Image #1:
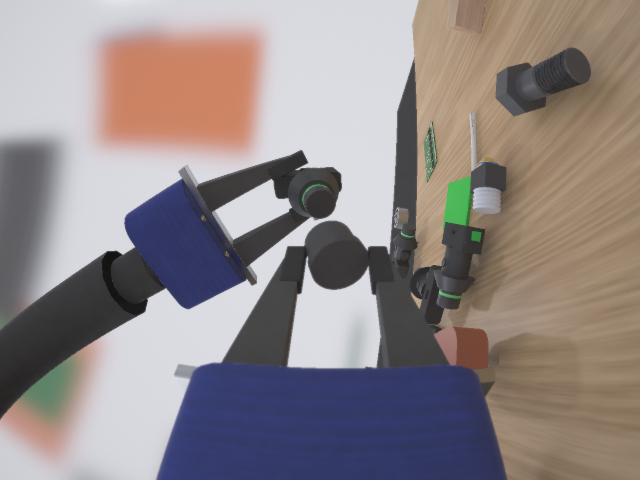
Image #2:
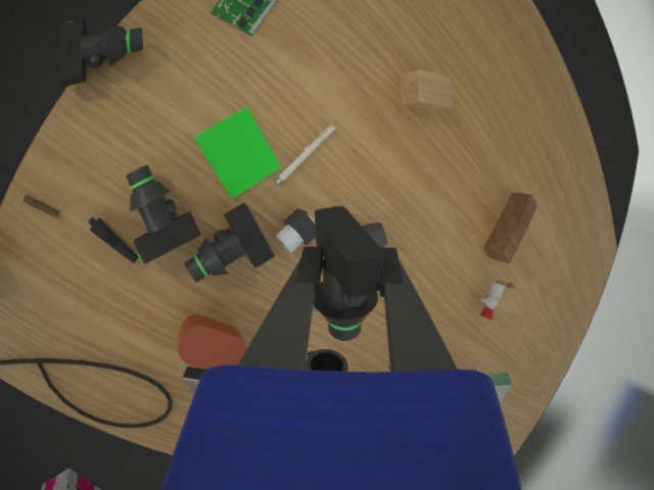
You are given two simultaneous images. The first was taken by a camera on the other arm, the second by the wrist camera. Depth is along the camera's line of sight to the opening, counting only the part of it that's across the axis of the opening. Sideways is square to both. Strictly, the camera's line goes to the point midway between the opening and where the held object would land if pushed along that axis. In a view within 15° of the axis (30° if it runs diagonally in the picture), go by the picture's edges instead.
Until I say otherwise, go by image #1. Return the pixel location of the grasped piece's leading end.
(321, 204)
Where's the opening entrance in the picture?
(328, 242)
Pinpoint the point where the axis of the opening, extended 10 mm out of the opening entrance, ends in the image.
(324, 233)
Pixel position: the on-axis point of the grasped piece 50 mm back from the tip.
(308, 185)
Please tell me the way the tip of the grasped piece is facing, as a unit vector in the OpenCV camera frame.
[0.19, 0.41, -0.89]
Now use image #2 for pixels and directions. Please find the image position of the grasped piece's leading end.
(344, 329)
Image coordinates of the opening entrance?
(326, 365)
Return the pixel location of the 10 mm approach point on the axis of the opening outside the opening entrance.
(328, 355)
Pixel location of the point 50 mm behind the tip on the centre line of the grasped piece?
(345, 262)
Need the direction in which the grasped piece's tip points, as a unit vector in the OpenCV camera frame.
[0.03, 0.84, 0.54]
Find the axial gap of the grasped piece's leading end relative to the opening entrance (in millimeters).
29.6 mm
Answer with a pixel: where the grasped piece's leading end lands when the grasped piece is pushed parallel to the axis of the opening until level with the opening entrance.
(338, 358)
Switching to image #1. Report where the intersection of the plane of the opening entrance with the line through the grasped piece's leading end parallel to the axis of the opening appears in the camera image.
(334, 226)
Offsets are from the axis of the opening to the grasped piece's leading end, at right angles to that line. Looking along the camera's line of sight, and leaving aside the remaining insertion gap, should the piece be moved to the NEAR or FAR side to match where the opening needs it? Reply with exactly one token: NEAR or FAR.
FAR
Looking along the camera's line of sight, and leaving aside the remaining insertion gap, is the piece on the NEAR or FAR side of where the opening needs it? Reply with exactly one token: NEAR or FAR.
NEAR
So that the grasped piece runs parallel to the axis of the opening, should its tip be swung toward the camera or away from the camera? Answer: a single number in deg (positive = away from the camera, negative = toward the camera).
7.3
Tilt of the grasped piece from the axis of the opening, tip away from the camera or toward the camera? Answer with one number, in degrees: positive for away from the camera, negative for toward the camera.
-7.3
